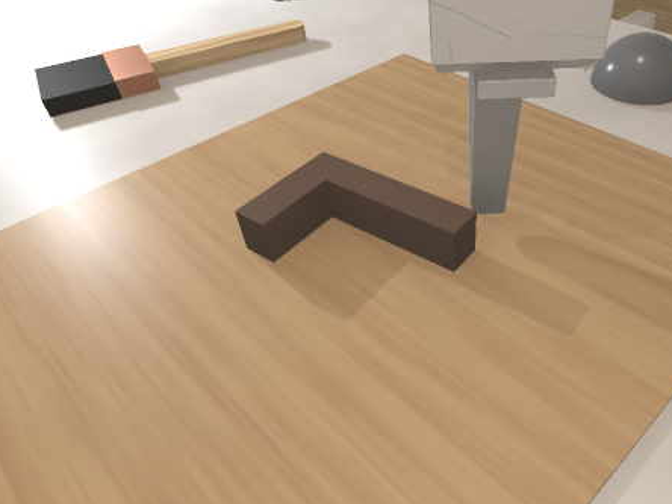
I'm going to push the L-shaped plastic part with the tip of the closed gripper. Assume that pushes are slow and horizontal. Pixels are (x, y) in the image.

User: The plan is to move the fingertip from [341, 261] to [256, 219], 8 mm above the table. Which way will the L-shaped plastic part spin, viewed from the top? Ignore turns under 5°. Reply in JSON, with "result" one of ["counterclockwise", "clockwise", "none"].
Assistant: {"result": "clockwise"}
